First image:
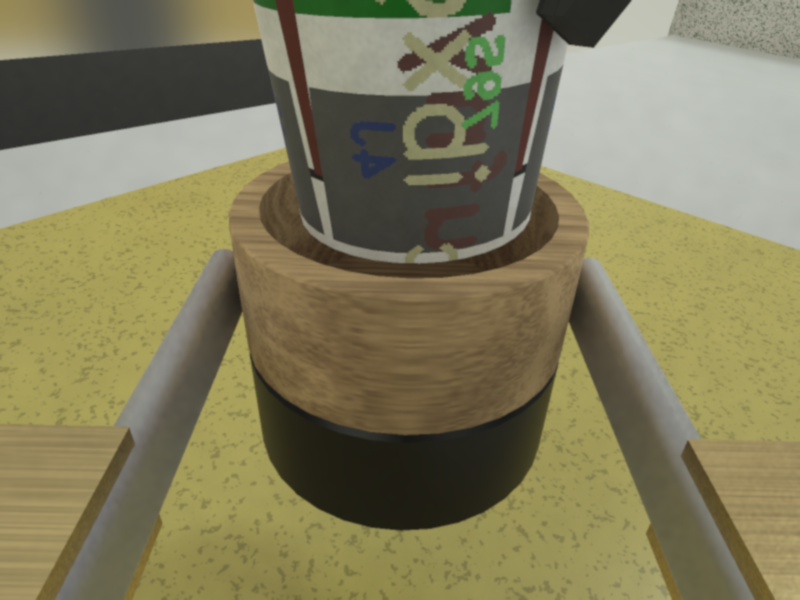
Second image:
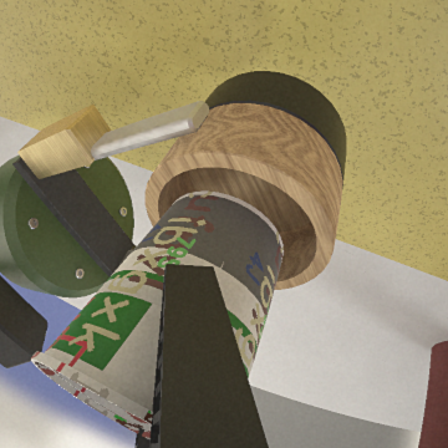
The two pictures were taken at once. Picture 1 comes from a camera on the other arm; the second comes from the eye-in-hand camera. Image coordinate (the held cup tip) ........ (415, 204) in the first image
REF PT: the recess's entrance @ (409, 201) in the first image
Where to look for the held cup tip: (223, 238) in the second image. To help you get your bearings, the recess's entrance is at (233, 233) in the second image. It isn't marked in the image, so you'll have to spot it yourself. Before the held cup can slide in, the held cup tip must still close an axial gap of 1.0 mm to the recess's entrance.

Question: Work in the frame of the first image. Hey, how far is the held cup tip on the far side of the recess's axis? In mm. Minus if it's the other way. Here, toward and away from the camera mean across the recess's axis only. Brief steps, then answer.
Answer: The first image: leading end at (415, 204), recess at (409, 201)
The second image: leading end at (223, 238), recess at (233, 233)
Let g be the gap along the axis, d the offset away from the first image's camera, and s the offset to the right in the first image
s ≈ 1.0 mm
In the first image it looks -0.5 mm out along the axis: 0.91 g + 0.41 d = -0.5
In the second image it looks -2.1 mm across the axis (right is positive): 0.79 d + 0.61 s = -2.1
Solving: g = 1.0 mm, d = -3.4 mm
So: -3.4
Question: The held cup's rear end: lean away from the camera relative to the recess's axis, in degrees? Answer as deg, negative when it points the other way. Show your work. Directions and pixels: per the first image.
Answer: If it were straight, the held cup would be seen about 66° from end-on
It's seen about 65° from end-on
Its rear end leans 66 - 65 = 1° closer to the camera, so its leading end points farther from the camera
So: -1
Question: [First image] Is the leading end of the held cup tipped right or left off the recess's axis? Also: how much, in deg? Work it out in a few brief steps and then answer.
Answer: Leading end at (415, 204)
20 mm back along its center line: (414, 76)
If it were straight, that would be at (420, 76)
The difference has a component of 5.8 px left
At about 6.97 px/mm, that's 5.8 / 6.97 = 0.8 mm
Its rear end leans asin(0.8 / 20) = 2° that way, so its leading end points right
So: right, 2 degrees
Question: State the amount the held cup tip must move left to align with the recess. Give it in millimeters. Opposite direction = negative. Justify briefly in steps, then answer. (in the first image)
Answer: Leading end at (415, 204), recess at (409, 201)
Gap along the axis ≈ 1.0 mm
Pushed straight in, it lands at (414, 210)
Its miss has a component of 6.1 px right
Scale that way ≈ 5.98 px/mm
Offset = 6.1 / 5.98 = 1.0 mm
So: 1.0
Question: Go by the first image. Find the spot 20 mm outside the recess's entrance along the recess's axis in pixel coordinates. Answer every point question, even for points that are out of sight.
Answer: (413, 77)
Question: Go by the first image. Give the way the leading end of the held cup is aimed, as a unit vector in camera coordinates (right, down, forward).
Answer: [0.02, 0.82, 0.57]
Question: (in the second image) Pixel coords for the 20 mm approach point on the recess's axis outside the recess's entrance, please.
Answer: (209, 288)
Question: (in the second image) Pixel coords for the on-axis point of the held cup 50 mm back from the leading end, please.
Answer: (141, 387)
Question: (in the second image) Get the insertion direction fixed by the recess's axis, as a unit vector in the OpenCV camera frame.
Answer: [0.41, -0.65, 0.63]
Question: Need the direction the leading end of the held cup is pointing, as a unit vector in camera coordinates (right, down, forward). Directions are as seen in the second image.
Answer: [0.45, -0.62, 0.64]
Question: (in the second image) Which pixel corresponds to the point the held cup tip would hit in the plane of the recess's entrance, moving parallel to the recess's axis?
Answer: (224, 236)
